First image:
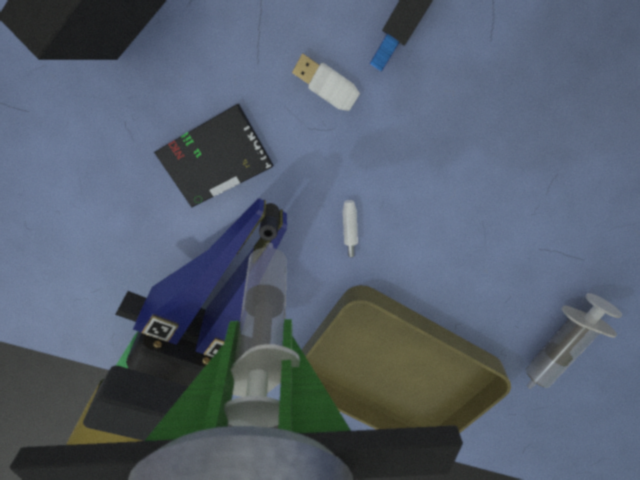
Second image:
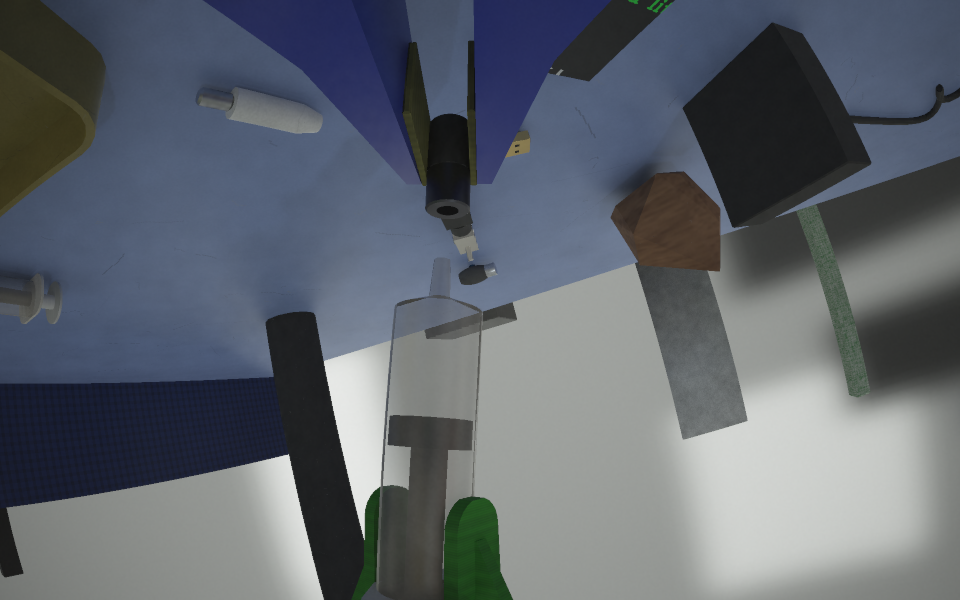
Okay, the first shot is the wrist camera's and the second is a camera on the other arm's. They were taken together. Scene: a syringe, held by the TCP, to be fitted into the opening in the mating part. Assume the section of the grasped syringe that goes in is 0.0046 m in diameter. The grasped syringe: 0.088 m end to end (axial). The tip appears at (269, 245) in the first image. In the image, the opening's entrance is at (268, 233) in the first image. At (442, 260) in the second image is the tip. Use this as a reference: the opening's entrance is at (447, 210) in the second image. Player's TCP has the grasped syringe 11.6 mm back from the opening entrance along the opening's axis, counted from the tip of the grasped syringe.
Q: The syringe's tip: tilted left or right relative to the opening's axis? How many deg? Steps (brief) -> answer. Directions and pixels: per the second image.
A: Tip at (442, 260)
50 mm back along its center line: (427, 492)
If it were straight, that would be at (439, 491)
The difference has a component of 12.2 px left
At about 4.88 px/mm, that's 12.2 / 4.88 = 2.5 mm
Its rear end leans asin(2.5 / 50) = 3° that way, so its tip points right
So: 3° right
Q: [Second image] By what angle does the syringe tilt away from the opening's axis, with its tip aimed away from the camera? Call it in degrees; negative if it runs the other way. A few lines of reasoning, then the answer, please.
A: Tip at (442, 260)
50 mm back along its center line: (427, 492)
If it were straight, that would be at (439, 491)
The difference has a component of 2.1 px toward the camera
At about 0.75 px/mm, that's 2.1 / 0.75 = 2.8 mm
Its rear end leans asin(2.8 / 50) = 3° that way, so its tip points away from the camera
So: 3
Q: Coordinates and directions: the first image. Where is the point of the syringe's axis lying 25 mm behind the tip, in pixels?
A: (266, 280)
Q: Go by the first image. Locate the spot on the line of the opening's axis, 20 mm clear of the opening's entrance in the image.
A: (265, 256)
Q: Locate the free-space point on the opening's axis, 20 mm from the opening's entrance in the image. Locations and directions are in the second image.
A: (445, 295)
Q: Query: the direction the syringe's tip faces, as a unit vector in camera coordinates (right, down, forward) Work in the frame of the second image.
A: [0.05, -0.95, 0.30]
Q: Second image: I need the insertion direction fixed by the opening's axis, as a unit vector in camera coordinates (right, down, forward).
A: [0.00, -0.97, 0.25]
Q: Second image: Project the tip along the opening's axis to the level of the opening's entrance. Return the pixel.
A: (443, 213)
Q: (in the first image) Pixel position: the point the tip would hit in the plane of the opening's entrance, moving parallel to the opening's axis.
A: (270, 232)
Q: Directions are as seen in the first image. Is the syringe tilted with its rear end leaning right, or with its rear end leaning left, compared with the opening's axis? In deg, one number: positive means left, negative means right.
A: -1
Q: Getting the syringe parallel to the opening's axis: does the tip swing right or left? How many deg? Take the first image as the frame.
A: 1° right
